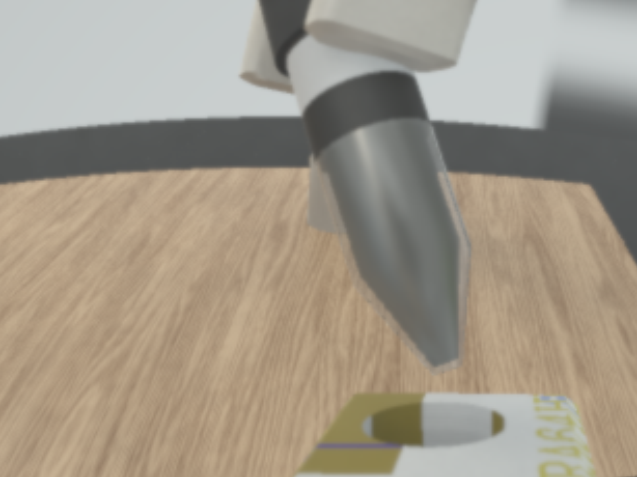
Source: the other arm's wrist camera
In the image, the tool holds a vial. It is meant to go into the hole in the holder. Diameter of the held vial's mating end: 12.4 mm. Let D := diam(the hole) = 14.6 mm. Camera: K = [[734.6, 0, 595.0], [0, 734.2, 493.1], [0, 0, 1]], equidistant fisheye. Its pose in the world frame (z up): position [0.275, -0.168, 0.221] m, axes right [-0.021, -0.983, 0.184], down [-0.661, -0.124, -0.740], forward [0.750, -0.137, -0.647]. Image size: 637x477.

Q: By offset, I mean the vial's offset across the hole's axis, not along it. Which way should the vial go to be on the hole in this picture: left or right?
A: left
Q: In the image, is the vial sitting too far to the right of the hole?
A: Yes
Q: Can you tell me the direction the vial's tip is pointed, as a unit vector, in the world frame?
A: [-0.48, -0.45, -0.75]
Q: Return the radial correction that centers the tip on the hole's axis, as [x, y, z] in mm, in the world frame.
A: [-1.0, 1.3, 0.2]
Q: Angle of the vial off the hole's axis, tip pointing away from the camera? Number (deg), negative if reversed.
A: -16
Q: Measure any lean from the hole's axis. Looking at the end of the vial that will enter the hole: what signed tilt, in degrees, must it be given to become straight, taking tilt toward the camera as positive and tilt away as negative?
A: -16°
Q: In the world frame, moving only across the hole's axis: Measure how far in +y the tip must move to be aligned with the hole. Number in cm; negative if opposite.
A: 0.13
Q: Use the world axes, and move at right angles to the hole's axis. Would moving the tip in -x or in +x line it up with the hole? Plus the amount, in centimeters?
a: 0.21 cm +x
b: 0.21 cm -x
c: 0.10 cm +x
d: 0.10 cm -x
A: d
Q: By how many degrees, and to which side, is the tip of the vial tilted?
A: 19° to the right
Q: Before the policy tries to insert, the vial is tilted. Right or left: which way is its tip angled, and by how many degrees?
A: Right, 19 degrees
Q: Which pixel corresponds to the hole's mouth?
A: (434, 422)
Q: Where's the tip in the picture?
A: (448, 370)
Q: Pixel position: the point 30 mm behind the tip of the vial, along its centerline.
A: (360, 103)
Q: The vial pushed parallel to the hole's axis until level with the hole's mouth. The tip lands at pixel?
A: (448, 419)
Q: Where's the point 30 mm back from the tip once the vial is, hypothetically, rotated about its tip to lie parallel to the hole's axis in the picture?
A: (456, 64)
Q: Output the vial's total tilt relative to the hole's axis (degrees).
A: 25°
